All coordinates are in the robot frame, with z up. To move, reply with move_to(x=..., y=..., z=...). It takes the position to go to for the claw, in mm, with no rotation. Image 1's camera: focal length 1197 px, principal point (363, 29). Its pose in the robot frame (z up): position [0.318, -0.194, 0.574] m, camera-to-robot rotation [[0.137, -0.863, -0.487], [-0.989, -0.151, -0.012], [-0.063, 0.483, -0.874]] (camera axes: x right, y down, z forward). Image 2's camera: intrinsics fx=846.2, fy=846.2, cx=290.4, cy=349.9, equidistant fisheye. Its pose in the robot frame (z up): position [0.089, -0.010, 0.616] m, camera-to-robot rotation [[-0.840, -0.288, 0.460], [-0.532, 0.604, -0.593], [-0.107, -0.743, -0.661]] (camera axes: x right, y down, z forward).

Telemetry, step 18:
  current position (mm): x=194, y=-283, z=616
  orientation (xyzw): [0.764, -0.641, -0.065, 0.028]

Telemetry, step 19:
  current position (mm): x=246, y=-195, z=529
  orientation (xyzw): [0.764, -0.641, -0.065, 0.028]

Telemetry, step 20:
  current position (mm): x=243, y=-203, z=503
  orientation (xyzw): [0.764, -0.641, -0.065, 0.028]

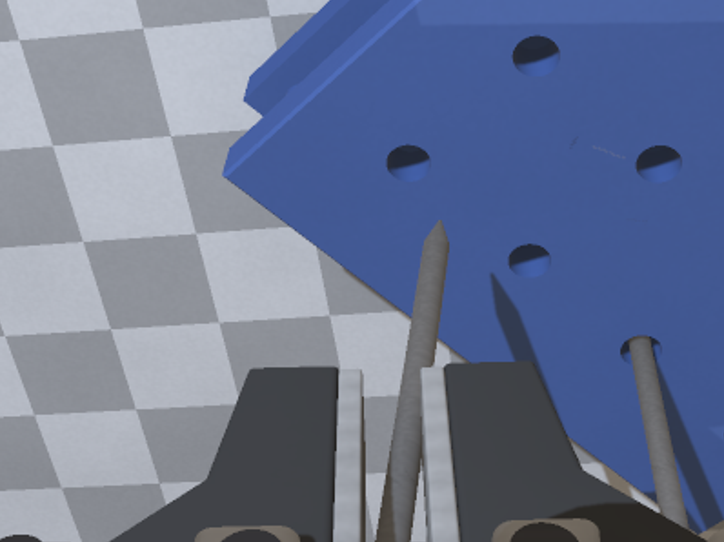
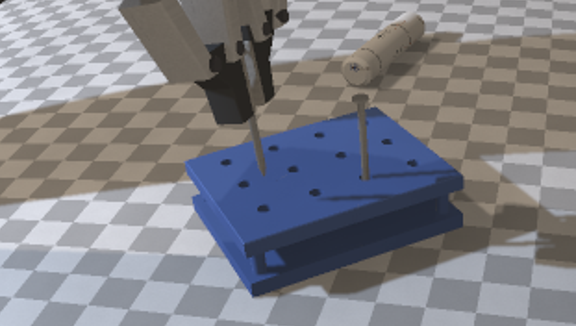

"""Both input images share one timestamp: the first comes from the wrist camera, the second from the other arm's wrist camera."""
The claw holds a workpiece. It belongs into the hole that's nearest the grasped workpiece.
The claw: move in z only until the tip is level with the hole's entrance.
move_to(x=243, y=-203, z=493)
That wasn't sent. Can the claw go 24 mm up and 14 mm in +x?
move_to(x=257, y=-203, z=527)
